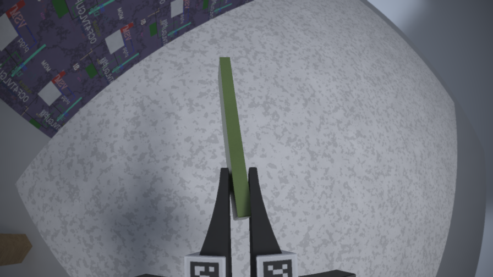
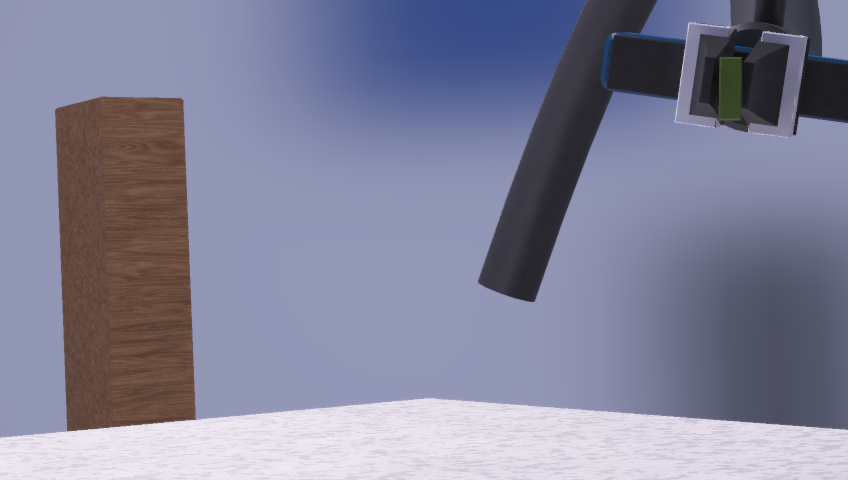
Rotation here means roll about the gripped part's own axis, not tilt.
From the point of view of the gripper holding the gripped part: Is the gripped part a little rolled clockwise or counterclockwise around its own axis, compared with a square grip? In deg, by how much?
8° clockwise
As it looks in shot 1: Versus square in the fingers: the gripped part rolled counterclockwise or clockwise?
clockwise
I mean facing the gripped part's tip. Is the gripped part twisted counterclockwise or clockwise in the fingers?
counterclockwise
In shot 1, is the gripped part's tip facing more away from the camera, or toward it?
away
